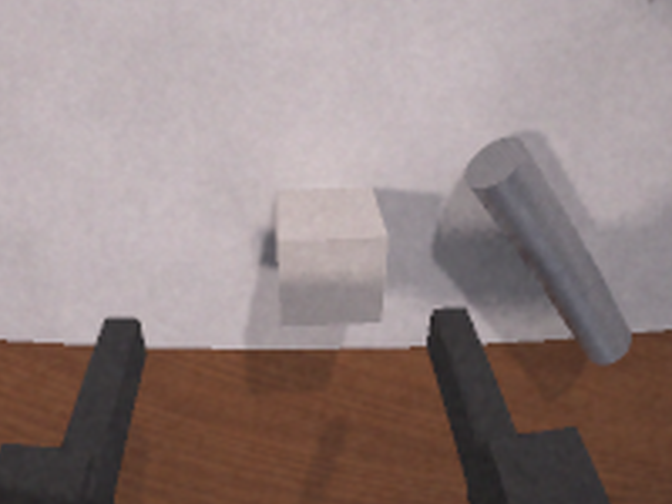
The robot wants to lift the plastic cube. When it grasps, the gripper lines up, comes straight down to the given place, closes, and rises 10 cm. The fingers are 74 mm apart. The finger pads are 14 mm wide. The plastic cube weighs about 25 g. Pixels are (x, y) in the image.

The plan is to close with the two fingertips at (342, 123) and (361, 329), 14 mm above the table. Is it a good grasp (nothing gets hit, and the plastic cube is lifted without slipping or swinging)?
Yes
